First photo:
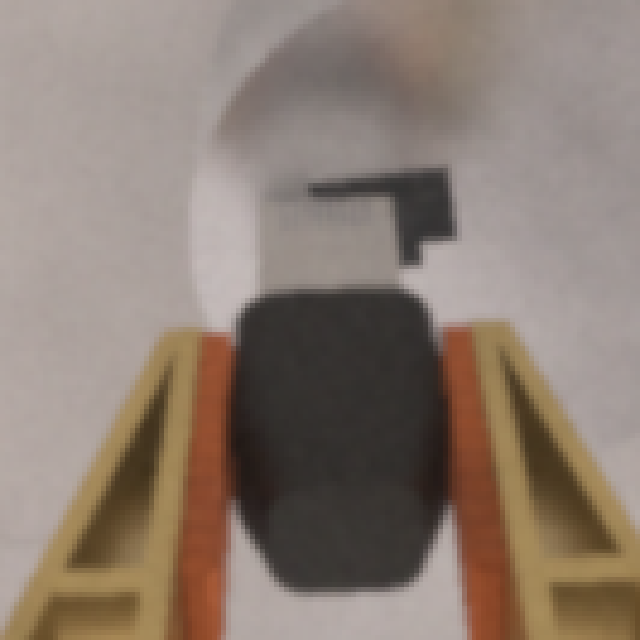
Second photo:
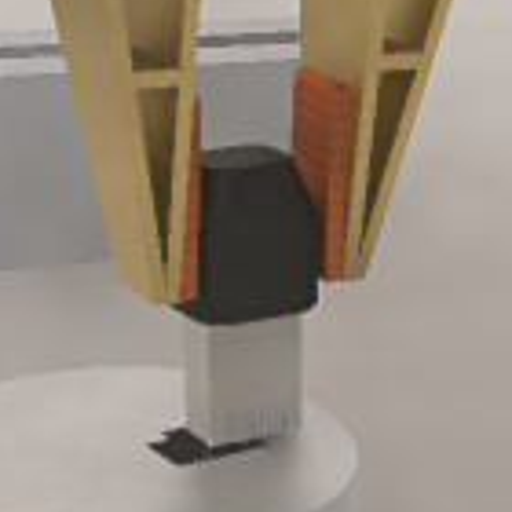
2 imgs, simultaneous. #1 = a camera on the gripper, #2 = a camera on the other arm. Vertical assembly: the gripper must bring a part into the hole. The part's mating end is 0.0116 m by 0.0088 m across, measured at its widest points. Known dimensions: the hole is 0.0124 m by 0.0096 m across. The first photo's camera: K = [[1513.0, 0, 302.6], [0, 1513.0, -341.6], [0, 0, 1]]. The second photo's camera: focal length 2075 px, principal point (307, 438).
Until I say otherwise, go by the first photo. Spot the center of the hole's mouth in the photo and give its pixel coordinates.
(383, 212)
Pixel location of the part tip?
(324, 230)
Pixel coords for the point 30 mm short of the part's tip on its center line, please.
(346, 515)
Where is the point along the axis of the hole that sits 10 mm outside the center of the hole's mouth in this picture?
(391, 285)
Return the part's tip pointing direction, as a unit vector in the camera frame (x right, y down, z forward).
[-0.04, -0.29, 0.96]
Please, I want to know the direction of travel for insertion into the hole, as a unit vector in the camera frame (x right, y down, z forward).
[-0.01, -0.24, 0.97]
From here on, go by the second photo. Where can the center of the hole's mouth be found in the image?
(208, 444)
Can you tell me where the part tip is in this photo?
(244, 430)
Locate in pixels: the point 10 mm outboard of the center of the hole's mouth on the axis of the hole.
(209, 362)
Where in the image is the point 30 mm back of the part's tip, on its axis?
(238, 174)
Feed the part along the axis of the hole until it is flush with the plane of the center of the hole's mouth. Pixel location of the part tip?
(244, 433)
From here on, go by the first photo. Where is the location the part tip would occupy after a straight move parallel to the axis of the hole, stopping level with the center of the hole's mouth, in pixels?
(324, 226)
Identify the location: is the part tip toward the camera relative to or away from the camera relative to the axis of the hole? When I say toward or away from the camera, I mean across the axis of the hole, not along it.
Away
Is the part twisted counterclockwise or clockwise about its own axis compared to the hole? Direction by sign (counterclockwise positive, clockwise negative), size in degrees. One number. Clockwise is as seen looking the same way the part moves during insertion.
-6
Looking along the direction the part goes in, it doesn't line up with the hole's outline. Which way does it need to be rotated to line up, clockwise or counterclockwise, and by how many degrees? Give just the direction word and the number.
counterclockwise 6
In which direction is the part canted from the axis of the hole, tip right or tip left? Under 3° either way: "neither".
neither
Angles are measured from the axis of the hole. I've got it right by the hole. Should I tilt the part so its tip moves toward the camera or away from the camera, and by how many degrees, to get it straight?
Tip away from the camera, 3°
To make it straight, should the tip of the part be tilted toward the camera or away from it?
The tip should be tilted 3° away from the camera.
